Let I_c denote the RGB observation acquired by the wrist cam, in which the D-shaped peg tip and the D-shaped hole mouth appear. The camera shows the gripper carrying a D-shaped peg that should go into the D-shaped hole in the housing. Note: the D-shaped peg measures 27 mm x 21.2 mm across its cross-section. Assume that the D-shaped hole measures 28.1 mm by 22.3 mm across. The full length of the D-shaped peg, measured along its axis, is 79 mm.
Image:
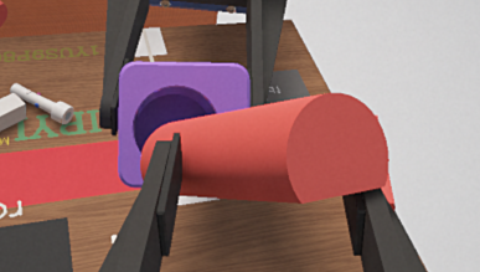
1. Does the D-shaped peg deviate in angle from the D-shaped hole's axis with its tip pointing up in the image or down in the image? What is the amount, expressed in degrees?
1° down
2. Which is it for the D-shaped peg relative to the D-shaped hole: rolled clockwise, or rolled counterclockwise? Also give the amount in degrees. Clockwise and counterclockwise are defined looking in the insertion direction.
7° counterclockwise
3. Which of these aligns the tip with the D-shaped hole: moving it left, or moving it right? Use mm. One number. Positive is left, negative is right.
0.9
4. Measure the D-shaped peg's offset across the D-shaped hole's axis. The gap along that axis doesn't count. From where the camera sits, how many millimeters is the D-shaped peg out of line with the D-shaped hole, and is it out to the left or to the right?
0.9 mm, to the right
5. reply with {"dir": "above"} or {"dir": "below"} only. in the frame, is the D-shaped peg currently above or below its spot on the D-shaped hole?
{"dir": "below"}
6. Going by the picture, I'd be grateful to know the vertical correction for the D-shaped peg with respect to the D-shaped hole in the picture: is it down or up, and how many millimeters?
Up, 11.7 mm
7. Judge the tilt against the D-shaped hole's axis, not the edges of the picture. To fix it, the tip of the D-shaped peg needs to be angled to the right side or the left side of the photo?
It needs to be angled to the right side.
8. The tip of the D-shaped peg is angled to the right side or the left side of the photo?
It is angled to the left side.
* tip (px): [180, 164]
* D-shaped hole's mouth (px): [176, 128]
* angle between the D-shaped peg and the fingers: 47°
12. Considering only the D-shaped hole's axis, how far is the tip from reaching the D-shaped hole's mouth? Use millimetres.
Can't tell exactly from nearly end-on: roughly 0 to 10 mm. A look from the side would settle it.
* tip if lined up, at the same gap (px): [178, 127]
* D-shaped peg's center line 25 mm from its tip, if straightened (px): [185, 164]
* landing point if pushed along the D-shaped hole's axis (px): [179, 164]
